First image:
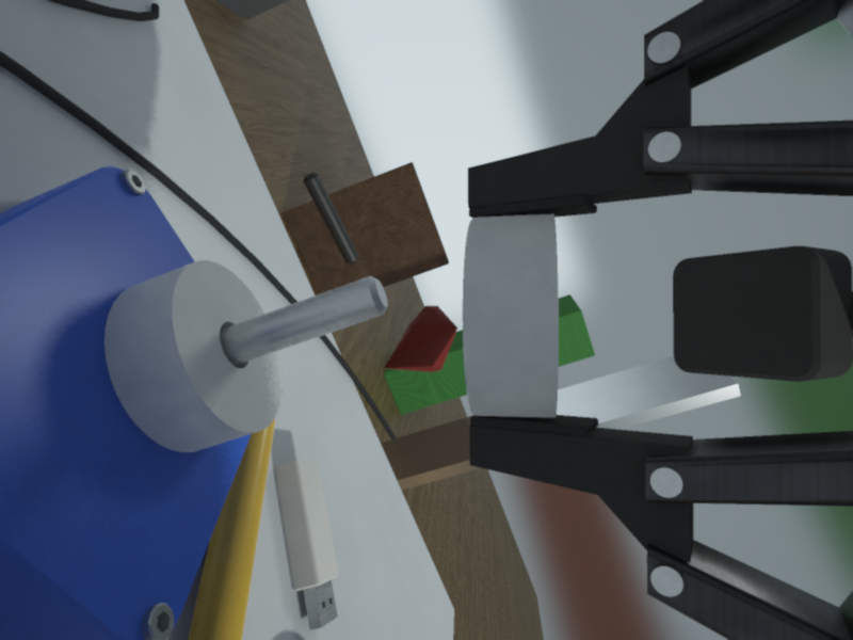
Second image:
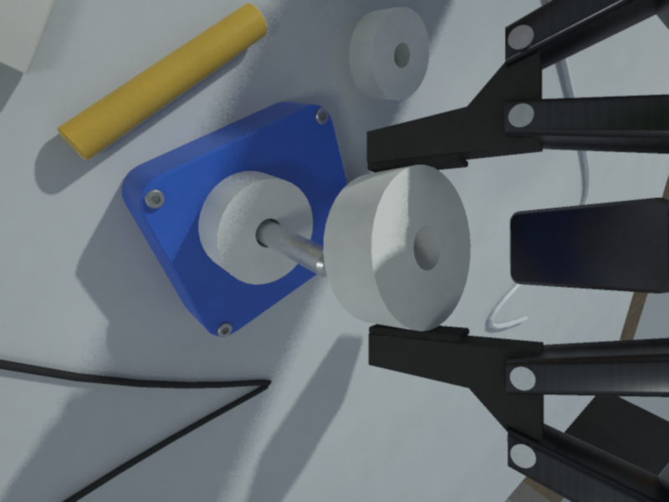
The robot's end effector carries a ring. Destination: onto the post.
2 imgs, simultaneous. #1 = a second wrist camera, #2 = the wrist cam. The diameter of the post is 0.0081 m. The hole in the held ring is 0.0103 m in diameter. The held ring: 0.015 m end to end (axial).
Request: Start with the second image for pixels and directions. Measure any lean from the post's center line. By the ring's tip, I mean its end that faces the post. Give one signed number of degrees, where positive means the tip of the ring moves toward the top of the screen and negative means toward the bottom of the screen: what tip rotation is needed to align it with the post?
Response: 17
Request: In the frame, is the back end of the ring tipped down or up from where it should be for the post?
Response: up
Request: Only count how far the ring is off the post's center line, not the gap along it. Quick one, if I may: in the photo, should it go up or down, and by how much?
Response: Down, 9.7 mm
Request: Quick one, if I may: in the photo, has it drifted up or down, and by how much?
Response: Up, 9.7 mm
